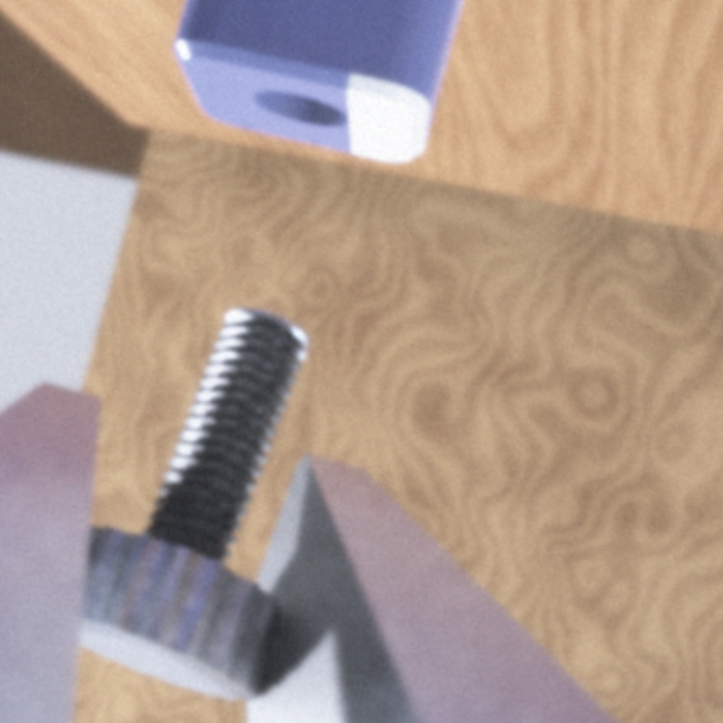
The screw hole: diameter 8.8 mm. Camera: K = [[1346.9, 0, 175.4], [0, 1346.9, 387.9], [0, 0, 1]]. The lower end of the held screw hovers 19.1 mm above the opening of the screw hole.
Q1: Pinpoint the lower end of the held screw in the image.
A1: [268, 328]
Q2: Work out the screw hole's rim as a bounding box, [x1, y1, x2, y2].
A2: [252, 91, 349, 126]
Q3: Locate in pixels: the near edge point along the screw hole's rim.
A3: [304, 96]
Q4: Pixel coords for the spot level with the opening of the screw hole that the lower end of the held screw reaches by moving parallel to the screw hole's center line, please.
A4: [323, 123]
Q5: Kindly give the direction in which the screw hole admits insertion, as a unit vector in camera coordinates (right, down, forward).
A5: [0.26, -0.96, 0.04]
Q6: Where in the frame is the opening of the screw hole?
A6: [301, 109]
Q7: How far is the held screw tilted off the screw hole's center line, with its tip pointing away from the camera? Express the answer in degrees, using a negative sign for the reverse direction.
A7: 17
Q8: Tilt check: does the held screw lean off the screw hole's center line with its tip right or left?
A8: Right
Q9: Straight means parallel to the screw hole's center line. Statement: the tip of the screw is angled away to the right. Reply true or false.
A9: true
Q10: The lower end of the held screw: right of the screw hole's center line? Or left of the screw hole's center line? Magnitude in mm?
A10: Right, 2 mm
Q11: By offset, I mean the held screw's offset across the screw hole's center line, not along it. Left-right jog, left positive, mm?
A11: 2 mm
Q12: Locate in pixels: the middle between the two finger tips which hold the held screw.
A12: [175, 506]
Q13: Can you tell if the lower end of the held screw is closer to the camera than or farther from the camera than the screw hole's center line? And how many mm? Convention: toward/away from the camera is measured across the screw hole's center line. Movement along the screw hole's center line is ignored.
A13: Farther, 3 mm
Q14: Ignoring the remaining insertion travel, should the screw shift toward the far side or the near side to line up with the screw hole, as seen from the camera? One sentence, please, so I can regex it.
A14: It should shift toward the near side.
